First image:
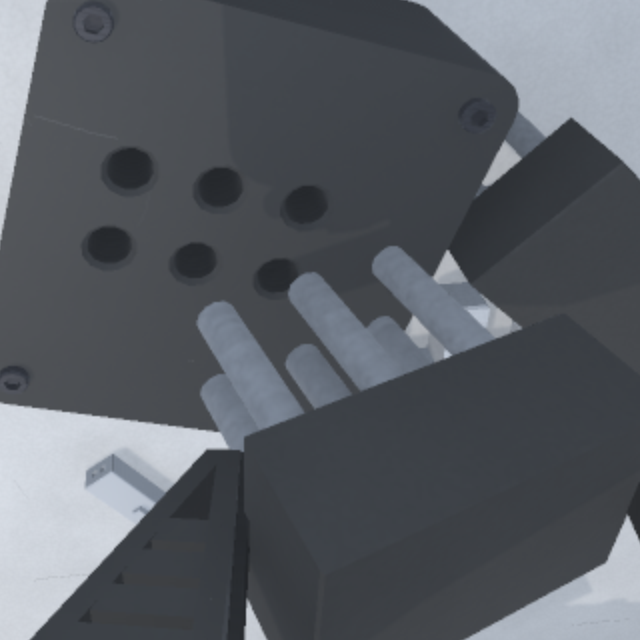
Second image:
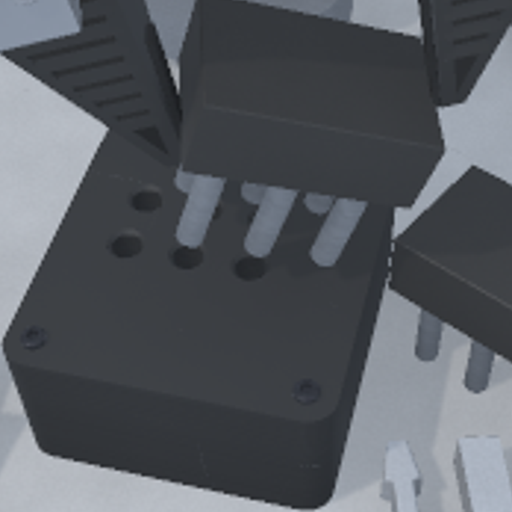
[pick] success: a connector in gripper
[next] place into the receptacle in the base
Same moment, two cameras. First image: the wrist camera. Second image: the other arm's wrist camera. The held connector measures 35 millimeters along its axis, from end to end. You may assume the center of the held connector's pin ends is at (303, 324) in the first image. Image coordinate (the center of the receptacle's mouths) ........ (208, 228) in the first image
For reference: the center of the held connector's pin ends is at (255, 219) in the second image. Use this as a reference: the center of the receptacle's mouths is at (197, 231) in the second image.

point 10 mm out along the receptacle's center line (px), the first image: (215, 274)
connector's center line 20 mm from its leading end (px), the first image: (396, 445)
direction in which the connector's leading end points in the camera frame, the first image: [-0.40, -0.48, 0.78]
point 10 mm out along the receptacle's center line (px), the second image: (192, 192)
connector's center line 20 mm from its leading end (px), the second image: (291, 137)
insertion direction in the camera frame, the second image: [0.04, 0.59, 0.80]
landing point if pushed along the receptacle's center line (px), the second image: (257, 260)
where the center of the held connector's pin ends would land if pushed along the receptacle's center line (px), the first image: (287, 272)
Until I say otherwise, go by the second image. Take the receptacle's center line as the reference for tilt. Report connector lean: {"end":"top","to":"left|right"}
{"end":"top","to":"right"}
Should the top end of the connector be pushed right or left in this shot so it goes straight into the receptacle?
Left.
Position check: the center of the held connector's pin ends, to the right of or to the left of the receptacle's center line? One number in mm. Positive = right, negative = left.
+10.7
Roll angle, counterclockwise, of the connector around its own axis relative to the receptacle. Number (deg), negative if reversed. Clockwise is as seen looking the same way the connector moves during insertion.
+18
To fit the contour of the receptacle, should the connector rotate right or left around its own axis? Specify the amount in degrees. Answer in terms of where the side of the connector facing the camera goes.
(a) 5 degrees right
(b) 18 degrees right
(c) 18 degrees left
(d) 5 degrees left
c
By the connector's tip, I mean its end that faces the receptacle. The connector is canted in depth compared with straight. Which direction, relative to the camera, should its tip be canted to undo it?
Toward the camera
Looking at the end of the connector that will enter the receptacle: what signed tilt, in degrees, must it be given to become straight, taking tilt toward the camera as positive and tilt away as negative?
3°
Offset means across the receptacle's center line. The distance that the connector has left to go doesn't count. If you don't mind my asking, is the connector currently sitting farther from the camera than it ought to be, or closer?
closer
